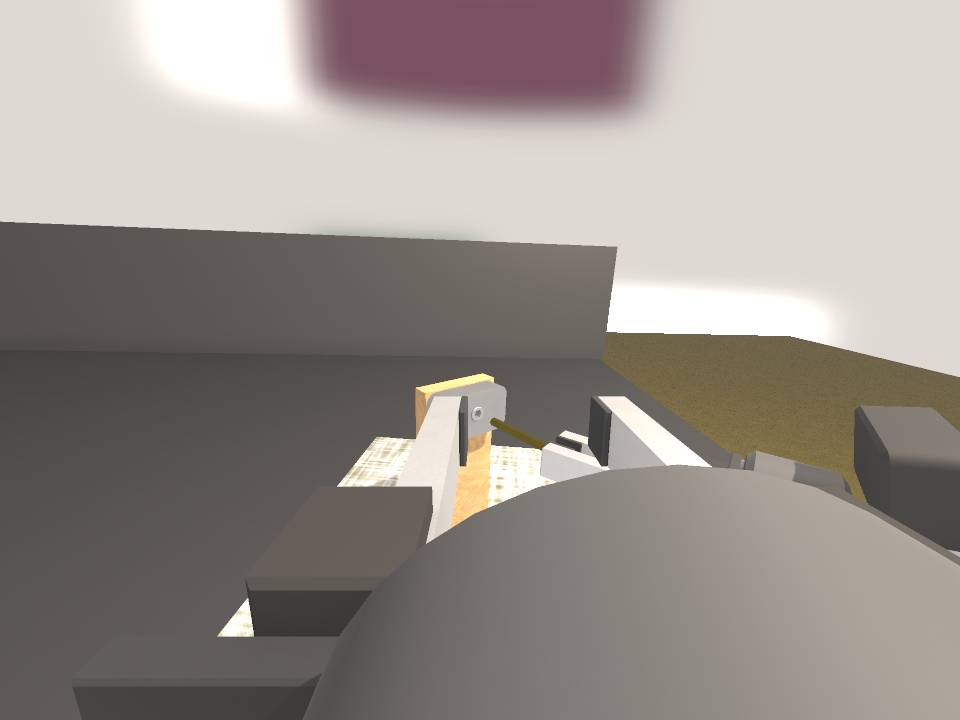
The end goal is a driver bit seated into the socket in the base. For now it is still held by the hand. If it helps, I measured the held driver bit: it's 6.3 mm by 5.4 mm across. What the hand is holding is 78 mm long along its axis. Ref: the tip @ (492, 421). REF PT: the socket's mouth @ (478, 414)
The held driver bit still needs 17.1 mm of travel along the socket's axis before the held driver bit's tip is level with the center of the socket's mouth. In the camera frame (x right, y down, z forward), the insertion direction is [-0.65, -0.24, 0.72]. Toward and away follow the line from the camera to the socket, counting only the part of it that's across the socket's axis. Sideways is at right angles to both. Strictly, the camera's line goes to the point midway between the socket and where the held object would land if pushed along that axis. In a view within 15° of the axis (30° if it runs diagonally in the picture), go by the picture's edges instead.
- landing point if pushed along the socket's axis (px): (478, 413)
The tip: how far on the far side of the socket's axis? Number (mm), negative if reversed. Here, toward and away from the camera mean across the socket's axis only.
0
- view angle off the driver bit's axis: 47.9 degrees
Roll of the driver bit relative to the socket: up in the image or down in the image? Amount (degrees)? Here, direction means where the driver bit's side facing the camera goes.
Hard to tell from this view: probably between 22.0 degrees up and 20.0 degrees down. I'd look again from closer, or from another side.
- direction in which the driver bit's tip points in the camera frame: [-0.65, -0.24, 0.72]
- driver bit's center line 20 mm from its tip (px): (511, 430)
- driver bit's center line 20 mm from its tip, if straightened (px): (511, 430)
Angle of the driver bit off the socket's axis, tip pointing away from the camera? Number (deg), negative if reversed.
0.0
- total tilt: 0.1 degrees
